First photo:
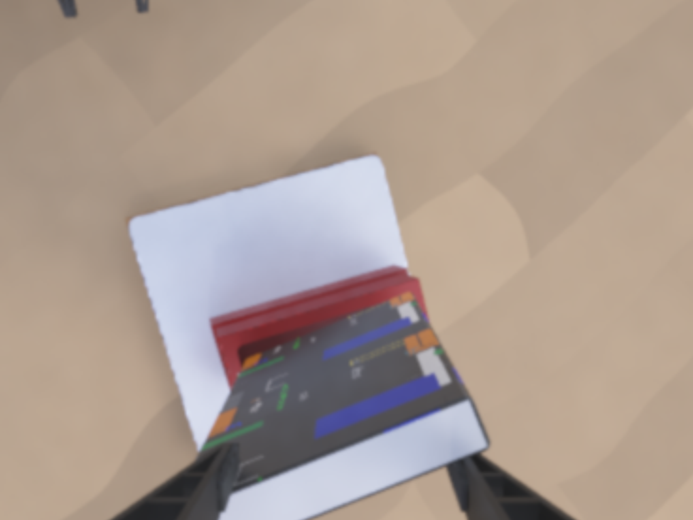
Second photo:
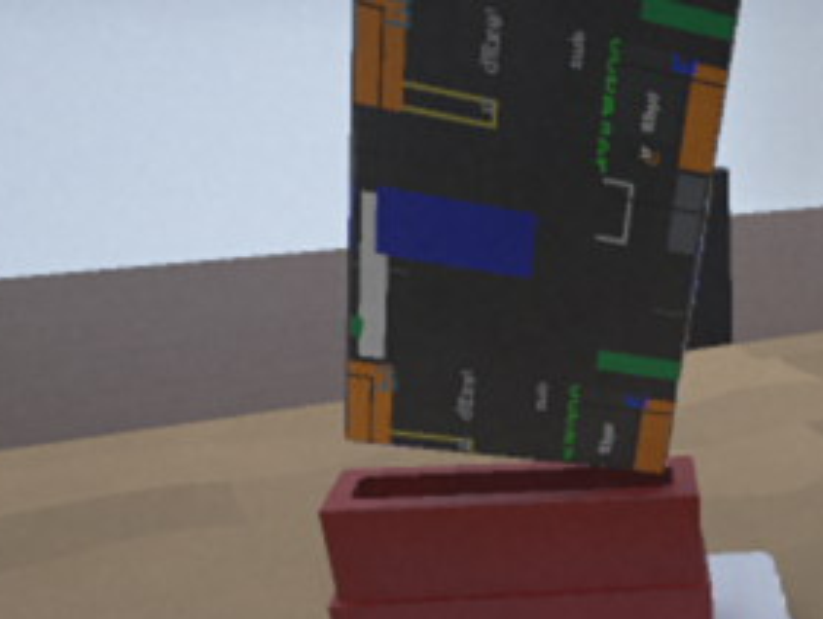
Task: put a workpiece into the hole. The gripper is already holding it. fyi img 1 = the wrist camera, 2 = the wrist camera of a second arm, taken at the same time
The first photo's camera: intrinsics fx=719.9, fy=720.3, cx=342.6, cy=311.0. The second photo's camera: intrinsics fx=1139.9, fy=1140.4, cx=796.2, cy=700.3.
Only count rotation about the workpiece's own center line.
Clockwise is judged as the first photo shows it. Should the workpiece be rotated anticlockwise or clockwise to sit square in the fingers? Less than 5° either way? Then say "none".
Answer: Clockwise
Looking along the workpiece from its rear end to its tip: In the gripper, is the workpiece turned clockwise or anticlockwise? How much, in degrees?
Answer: Anticlockwise, 23°
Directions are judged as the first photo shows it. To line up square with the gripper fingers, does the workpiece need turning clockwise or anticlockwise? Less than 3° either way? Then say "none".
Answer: Clockwise
